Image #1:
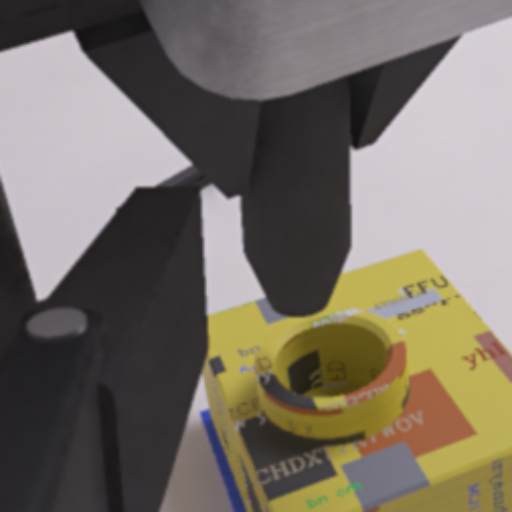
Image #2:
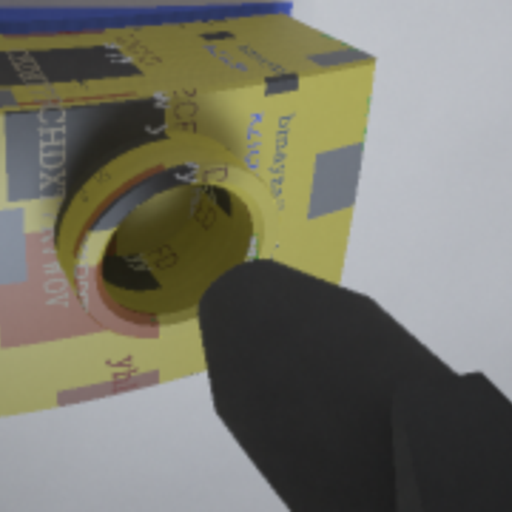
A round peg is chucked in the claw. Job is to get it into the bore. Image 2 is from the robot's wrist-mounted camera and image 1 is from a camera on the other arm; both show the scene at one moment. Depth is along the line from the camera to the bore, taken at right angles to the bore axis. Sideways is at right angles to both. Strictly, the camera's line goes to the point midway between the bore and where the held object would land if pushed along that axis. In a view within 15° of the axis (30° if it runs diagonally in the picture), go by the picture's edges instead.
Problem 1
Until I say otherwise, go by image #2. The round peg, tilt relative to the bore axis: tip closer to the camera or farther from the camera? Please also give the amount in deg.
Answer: 5° closer
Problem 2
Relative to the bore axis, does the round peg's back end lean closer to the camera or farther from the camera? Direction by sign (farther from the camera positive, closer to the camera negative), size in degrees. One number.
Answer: 5
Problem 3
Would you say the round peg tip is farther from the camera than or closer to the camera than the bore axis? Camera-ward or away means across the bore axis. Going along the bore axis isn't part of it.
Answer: closer
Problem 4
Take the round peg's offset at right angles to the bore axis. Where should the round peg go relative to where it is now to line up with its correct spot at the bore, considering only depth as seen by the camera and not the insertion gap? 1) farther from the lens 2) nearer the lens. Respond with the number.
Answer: 1
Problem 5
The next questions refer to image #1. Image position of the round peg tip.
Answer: (299, 300)
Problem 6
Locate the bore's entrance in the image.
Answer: (330, 354)
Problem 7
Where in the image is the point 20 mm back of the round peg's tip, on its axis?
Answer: (296, 214)
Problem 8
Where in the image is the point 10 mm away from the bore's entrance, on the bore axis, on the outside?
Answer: (325, 315)
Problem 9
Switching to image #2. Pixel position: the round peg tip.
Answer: (242, 295)
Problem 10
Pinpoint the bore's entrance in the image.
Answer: (184, 257)
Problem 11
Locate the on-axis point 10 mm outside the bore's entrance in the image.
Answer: (217, 297)
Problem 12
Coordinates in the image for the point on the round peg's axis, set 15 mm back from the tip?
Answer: (311, 375)
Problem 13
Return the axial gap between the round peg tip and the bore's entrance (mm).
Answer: 16
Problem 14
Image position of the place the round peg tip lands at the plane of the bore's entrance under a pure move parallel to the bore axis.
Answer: (184, 231)
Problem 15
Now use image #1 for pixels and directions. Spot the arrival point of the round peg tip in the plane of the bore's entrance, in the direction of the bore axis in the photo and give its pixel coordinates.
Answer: (308, 362)
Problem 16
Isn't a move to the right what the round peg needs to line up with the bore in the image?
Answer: Yes
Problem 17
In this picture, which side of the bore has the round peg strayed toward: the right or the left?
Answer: It has strayed toward the left.
